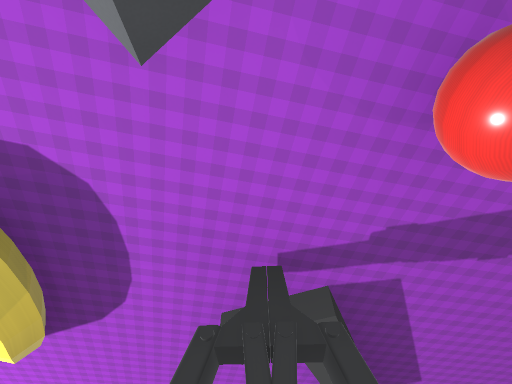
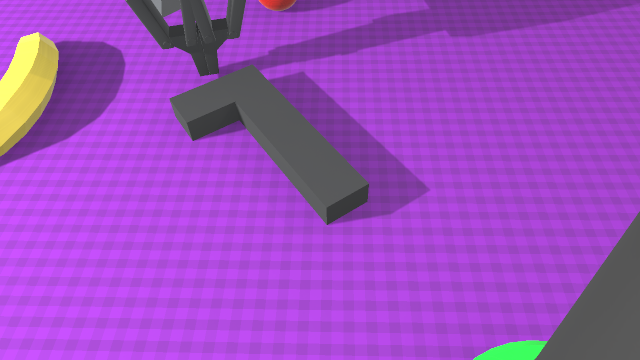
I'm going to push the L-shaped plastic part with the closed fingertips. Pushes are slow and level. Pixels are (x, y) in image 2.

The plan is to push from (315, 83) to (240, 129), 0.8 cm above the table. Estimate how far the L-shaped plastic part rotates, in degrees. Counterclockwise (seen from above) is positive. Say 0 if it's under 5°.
32
